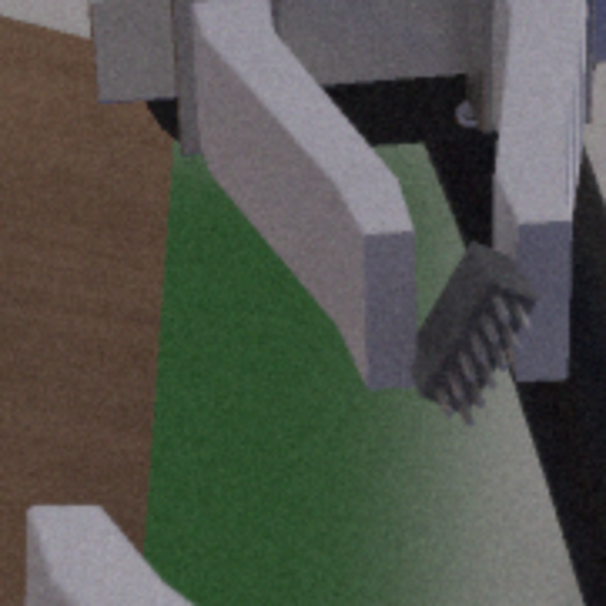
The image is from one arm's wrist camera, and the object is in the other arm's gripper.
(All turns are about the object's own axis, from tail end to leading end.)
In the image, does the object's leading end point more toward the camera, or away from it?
toward
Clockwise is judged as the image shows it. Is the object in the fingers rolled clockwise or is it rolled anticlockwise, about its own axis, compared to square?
clockwise
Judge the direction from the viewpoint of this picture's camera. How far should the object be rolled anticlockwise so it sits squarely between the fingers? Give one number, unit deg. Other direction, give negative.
+29
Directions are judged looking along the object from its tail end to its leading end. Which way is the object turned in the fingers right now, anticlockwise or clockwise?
anticlockwise
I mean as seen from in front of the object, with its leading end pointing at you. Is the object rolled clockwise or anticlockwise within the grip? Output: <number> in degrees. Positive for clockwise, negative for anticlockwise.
+29
